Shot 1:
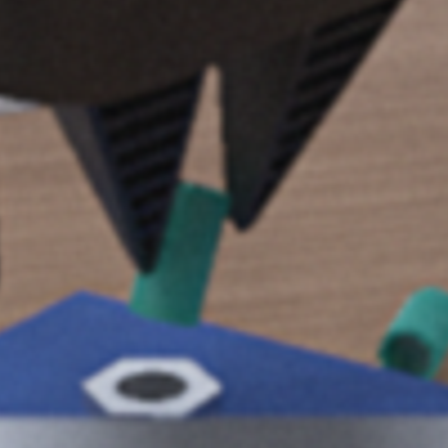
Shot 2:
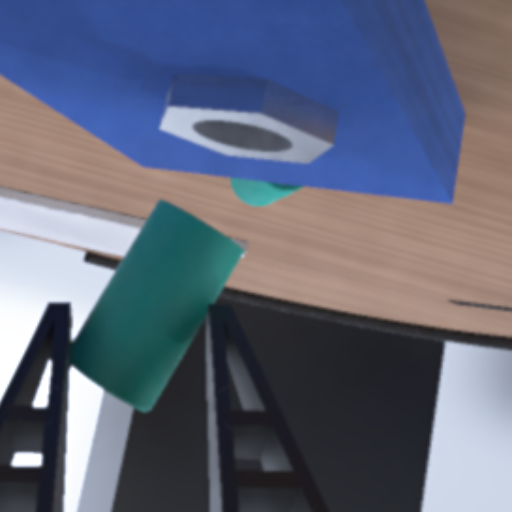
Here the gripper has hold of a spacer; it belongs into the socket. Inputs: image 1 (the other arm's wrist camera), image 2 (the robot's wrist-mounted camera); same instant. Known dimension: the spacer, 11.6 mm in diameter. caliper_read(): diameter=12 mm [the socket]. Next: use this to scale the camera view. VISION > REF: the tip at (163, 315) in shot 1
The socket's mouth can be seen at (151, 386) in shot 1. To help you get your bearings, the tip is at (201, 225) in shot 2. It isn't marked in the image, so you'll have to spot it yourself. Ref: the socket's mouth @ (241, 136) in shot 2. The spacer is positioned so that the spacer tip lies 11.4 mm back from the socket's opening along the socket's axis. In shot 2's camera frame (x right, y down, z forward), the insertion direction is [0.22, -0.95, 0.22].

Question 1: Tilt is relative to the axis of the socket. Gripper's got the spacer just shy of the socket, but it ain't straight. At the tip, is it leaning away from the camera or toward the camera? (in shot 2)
Toward

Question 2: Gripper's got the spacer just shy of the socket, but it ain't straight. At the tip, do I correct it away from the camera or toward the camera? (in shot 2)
Away

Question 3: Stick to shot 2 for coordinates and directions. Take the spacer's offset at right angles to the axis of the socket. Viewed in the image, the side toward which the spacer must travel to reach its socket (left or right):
Right

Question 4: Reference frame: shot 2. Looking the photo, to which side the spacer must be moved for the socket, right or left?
Right

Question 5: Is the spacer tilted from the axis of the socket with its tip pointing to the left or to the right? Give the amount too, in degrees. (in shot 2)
right, 19°

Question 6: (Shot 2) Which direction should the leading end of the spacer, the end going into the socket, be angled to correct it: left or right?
left

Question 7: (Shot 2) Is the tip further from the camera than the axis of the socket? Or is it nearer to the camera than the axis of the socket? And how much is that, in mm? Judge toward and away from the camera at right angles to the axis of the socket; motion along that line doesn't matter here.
further, 0.3 mm

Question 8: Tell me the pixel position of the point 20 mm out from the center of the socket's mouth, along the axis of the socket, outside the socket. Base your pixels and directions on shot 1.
(150, 268)

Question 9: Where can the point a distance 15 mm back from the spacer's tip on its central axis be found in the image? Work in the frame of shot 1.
(186, 224)

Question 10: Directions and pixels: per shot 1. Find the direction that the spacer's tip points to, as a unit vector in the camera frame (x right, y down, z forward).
[-0.24, 0.96, 0.11]

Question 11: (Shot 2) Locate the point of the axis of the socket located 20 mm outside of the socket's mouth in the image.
(208, 303)

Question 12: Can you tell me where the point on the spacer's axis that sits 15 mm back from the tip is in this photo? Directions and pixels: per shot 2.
(134, 337)

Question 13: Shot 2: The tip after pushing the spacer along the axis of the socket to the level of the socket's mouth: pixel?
(220, 132)

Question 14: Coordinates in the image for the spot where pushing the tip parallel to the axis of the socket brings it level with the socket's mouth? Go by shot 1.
(164, 381)

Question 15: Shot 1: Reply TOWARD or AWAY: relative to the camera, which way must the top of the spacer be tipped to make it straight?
TOWARD

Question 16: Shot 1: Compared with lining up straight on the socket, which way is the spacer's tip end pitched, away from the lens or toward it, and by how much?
Toward the lens, 13°

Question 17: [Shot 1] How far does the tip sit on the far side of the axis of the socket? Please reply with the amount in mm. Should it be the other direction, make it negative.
1.6

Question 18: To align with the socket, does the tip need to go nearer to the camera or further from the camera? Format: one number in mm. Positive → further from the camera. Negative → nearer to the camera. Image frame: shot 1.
-1.6

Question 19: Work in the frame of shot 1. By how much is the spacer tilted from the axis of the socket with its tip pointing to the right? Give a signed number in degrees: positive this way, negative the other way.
-15
